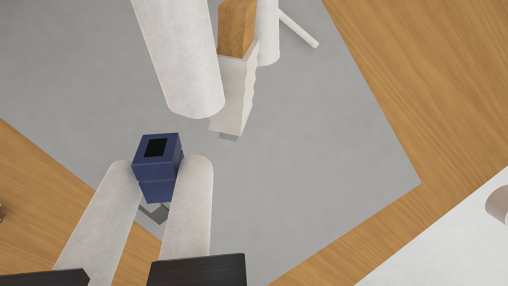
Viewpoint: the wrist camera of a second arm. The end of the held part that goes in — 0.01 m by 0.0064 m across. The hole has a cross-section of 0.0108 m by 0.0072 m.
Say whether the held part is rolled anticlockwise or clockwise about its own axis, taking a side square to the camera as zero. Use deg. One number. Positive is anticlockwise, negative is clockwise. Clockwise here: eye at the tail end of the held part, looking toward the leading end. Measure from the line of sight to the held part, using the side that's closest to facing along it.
-12.5
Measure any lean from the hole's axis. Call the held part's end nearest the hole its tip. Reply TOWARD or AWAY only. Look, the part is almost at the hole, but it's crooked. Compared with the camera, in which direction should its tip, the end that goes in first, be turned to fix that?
TOWARD
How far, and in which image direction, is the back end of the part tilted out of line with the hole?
6.5° to the right
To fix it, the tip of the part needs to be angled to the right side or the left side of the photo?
It needs to be angled to the right side.
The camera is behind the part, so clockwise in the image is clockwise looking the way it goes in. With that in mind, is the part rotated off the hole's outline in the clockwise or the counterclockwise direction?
It's rotated off in the clockwise direction.
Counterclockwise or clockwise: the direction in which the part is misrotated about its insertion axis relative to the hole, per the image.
clockwise
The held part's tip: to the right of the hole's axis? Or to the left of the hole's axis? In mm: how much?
Right, 28.7 mm
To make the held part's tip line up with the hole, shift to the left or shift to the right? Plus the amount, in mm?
Left, 28.7 mm
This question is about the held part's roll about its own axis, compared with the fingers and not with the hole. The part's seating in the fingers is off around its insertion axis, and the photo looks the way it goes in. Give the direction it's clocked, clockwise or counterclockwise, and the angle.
counterclockwise, 19.9°
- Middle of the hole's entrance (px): (155, 147)
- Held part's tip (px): (231, 132)
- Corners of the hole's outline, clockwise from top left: (149, 139), (167, 137), (162, 156), (143, 157)
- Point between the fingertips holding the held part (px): (230, 78)
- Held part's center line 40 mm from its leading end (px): (238, 21)
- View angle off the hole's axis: 52.7 deg
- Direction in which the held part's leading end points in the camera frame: [-0.10, 0.77, 0.63]
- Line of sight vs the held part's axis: 51.8 deg
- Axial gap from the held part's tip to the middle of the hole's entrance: 5.4 mm
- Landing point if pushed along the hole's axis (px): (232, 143)
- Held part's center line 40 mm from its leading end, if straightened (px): (221, 20)
